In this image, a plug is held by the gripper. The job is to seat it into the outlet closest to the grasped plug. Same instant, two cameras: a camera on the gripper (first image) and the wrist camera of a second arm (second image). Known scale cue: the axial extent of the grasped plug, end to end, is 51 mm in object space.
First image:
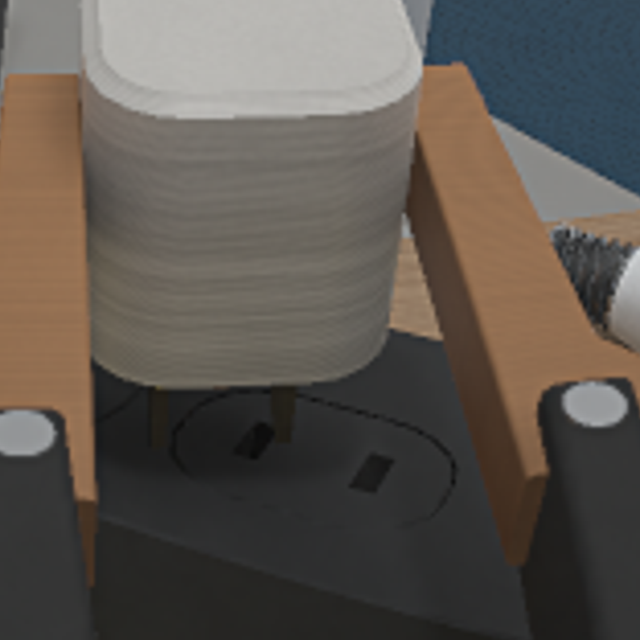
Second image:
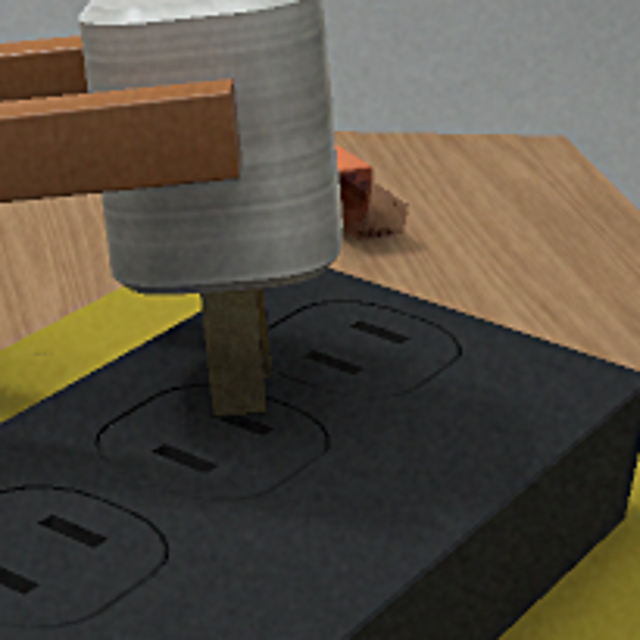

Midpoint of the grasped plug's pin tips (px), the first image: (218,427)
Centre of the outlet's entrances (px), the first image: (313,456)
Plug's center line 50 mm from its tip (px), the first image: (248,25)
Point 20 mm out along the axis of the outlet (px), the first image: (346,290)
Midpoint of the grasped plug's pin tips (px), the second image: (244,395)
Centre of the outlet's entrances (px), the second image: (213,439)
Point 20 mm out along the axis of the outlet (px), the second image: (232,287)
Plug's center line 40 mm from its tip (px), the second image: (209,75)
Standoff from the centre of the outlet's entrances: 1.5 mm
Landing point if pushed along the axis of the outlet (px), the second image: (242,406)
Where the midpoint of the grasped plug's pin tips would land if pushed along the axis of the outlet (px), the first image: (216,439)

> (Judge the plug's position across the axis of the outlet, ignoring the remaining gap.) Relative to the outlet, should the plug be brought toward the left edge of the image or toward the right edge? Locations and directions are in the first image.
It should be brought toward the right edge.

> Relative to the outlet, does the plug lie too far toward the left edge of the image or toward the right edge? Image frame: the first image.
It lies too far toward the left edge.

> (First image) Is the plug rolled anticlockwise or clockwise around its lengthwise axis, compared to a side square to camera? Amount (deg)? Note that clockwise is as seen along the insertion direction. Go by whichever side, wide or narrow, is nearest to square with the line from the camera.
Anticlockwise, 8 deg

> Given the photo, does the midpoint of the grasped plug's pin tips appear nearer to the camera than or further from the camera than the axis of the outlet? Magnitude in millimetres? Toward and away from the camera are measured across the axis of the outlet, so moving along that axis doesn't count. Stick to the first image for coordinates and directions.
Further, 0.6 mm

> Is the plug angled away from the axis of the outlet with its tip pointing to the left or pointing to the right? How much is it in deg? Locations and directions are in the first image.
Right, 3 deg

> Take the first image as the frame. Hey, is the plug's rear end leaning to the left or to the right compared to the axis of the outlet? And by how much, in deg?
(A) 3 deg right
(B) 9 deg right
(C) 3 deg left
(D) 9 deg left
C

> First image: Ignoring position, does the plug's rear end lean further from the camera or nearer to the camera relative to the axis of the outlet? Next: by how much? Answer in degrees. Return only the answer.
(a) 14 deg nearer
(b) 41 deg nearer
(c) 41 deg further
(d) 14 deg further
a

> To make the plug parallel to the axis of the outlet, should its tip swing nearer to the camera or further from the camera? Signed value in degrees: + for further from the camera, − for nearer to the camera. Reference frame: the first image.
-14

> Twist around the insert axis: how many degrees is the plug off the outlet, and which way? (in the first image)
28°, counterclockwise

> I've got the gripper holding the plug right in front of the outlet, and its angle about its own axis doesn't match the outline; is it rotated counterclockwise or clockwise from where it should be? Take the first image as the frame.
It's rotated 28° counterclockwise from where it should be.

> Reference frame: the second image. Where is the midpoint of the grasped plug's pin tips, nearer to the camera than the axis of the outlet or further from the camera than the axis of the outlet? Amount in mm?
Further, 9.8 mm

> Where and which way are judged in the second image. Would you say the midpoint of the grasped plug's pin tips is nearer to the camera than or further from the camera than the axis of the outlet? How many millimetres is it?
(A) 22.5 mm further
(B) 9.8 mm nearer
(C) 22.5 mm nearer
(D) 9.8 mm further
D
